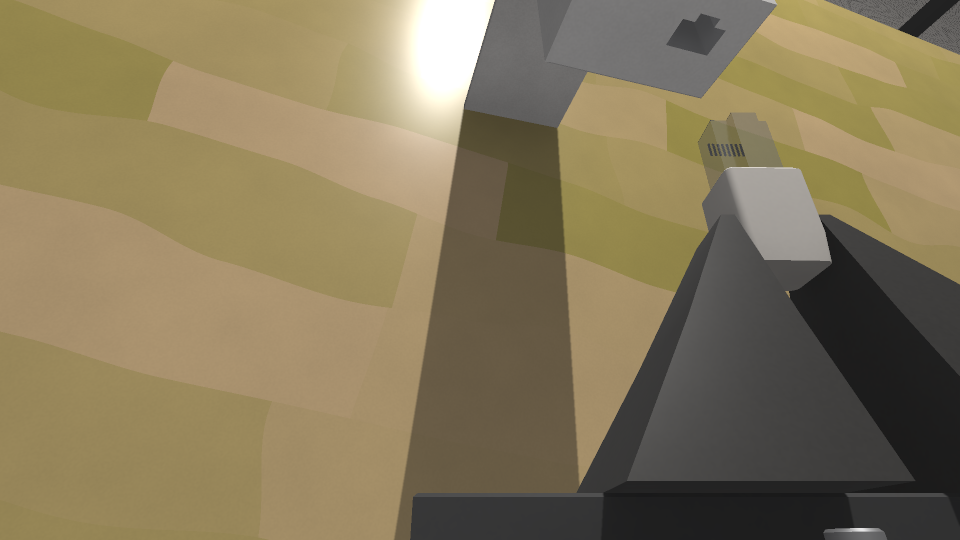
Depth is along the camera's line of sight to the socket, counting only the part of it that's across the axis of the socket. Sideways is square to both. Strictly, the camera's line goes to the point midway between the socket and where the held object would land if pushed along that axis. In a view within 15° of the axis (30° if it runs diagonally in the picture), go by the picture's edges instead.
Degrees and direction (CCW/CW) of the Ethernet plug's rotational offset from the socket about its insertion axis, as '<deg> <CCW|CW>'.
15 CCW
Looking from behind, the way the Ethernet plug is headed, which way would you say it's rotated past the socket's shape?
Counterclockwise.
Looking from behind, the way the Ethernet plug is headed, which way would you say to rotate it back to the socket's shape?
Clockwise.
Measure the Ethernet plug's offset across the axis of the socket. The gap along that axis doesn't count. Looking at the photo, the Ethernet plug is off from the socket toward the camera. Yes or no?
No
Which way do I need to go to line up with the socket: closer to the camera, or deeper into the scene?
Closer to the camera.
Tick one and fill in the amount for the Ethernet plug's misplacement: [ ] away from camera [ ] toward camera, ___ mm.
Away from camera, 0.6 mm
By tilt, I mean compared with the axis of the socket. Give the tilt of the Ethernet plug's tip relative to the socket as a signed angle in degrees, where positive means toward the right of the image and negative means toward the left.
+2°
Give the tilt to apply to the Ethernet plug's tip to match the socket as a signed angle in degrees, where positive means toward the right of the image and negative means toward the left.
-2°
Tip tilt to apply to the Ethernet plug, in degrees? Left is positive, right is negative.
+2°
